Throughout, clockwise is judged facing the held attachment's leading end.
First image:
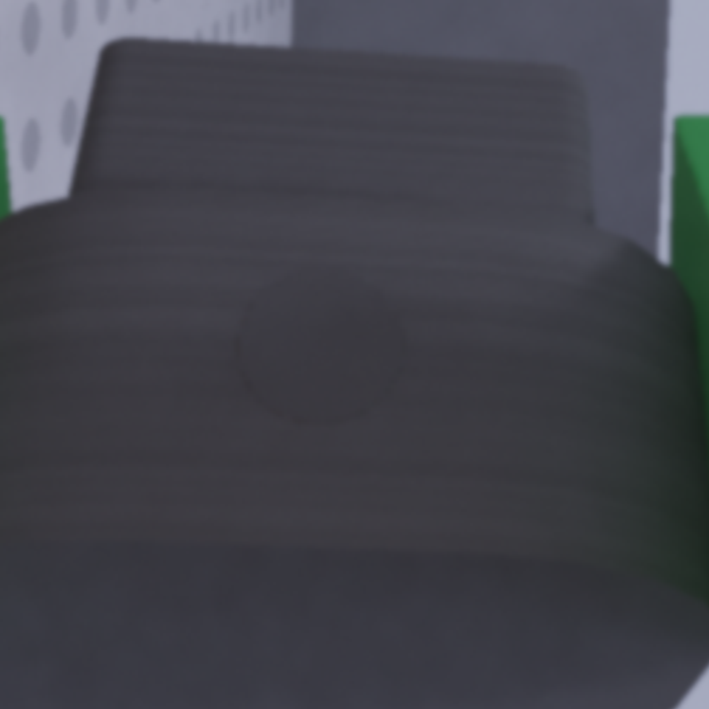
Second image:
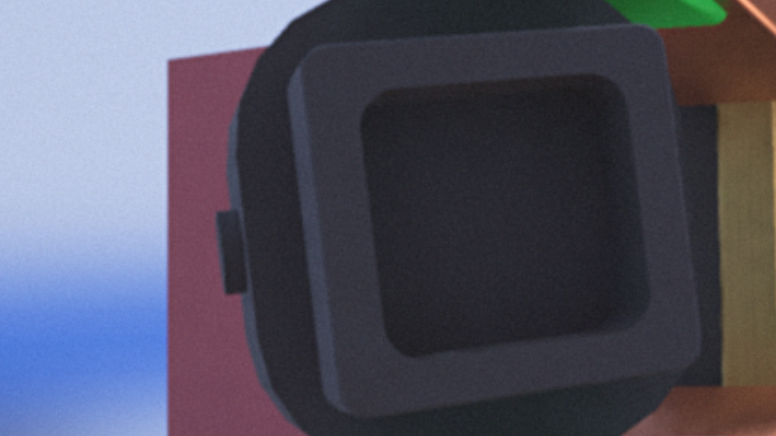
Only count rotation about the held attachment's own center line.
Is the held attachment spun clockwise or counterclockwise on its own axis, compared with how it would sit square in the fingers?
counterclockwise
